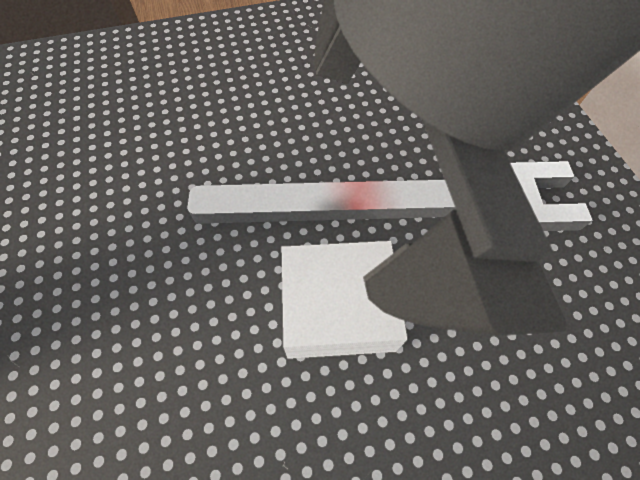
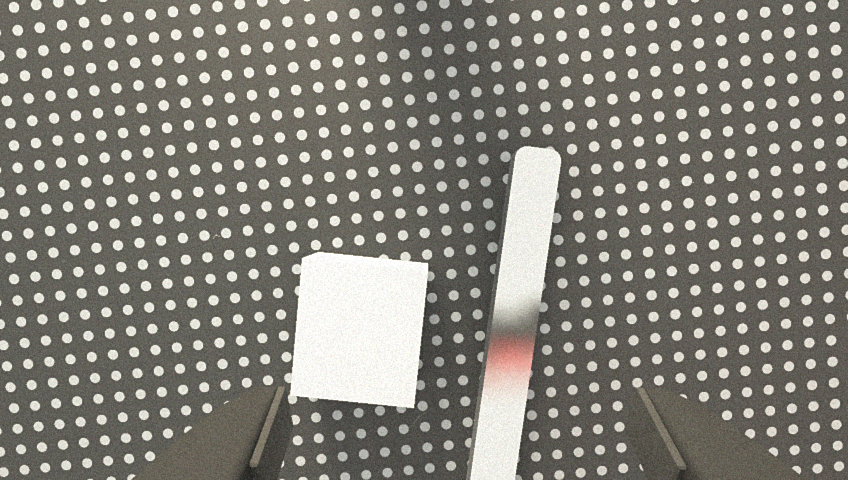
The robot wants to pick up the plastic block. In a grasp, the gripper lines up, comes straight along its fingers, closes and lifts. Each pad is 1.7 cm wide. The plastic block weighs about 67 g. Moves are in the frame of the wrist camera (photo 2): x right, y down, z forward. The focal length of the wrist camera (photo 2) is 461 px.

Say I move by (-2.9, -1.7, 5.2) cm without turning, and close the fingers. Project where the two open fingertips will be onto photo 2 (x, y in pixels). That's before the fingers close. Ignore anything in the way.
(256, 319) and (502, 320)

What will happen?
It's held firmly, and lifts cleanly.

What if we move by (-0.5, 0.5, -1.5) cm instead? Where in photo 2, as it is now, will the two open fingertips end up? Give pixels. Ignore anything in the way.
(254, 444) and (635, 446)

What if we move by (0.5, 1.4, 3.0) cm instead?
(328, 413) and (606, 415)

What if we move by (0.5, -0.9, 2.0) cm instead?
(323, 358) and (619, 359)

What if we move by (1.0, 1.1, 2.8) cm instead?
(339, 408) and (621, 410)
